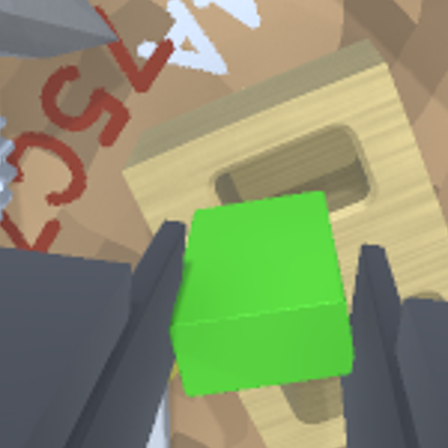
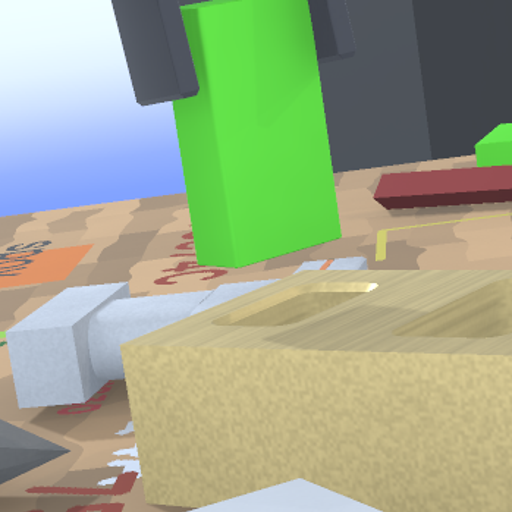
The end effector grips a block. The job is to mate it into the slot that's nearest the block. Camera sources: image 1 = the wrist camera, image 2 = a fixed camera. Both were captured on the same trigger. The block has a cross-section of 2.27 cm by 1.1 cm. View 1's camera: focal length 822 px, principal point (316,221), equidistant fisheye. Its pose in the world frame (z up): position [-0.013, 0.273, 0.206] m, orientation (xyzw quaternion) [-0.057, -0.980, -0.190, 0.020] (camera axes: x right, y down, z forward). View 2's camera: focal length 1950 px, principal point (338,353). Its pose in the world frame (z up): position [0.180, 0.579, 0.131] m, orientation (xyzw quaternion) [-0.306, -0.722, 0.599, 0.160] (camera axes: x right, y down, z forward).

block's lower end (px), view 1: (263,229)
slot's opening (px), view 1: (292,189)
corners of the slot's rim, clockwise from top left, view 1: (209,181), (345,125), (375,198), (242,250)
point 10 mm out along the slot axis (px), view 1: (294,209)
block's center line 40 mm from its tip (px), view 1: (263,347)
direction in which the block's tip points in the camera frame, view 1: [-0.06, -0.37, 0.93]
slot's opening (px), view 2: (296,303)
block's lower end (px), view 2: (270,251)
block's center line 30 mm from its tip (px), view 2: (243,67)
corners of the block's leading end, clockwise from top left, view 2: (195,265), (300,234), (344,237), (238,268)
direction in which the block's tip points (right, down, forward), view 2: [0.14, 0.96, 0.23]
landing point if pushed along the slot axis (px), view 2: (279,313)
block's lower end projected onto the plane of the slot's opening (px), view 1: (263,207)
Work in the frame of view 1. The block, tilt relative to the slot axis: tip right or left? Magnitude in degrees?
0.0°
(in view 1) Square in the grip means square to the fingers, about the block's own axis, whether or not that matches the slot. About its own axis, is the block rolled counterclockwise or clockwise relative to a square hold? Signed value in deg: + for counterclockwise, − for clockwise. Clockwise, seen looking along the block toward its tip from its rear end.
15.5
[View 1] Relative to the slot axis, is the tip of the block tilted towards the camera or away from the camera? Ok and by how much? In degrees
away, 0.1°
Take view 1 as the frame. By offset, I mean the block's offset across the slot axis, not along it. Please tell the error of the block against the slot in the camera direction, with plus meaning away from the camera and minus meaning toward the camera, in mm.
+3.3 mm
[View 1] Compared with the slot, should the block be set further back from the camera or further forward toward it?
Further forward
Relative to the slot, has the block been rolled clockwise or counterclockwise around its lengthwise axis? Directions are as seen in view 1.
clockwise
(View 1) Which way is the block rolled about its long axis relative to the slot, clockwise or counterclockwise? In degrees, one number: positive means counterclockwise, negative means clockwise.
-13.7
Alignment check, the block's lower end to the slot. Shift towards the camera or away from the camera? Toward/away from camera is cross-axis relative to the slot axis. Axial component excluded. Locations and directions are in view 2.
away
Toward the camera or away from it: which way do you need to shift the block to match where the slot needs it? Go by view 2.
Away
